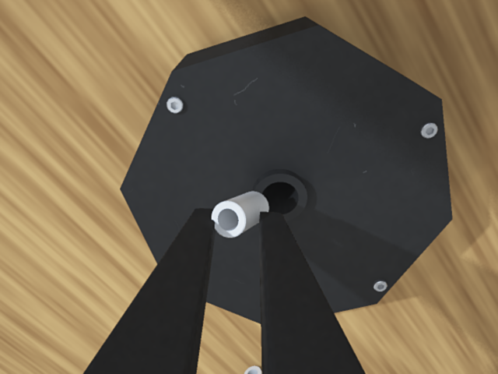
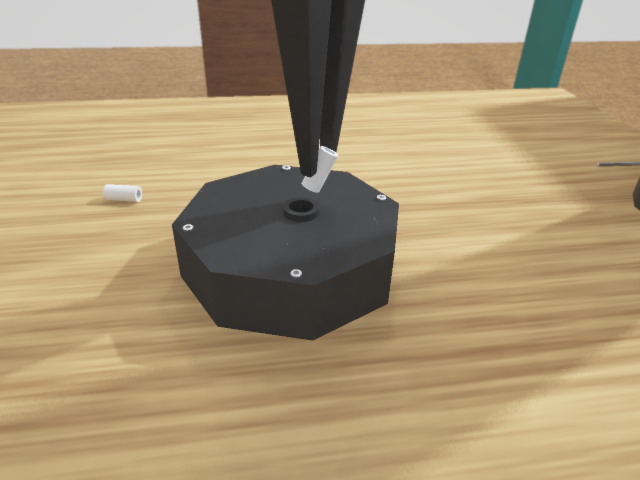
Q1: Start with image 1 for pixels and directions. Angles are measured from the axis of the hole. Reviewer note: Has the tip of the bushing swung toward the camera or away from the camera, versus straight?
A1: The tip has swung 21° away from the camera.
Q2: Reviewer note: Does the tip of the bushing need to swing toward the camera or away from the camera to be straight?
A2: The tip needs to swing 21° toward the camera.
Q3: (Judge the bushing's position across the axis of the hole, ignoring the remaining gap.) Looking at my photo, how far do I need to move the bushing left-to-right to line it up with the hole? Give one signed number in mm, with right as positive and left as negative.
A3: +8.9 mm
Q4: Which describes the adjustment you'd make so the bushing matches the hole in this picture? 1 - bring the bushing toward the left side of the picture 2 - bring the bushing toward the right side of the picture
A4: 2
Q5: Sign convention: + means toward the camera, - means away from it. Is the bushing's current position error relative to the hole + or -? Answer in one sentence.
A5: The error is +.
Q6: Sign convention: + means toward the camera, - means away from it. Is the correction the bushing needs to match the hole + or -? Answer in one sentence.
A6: The correction is -.
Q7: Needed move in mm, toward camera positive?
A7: -1.3 mm
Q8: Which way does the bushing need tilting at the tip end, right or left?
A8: Left
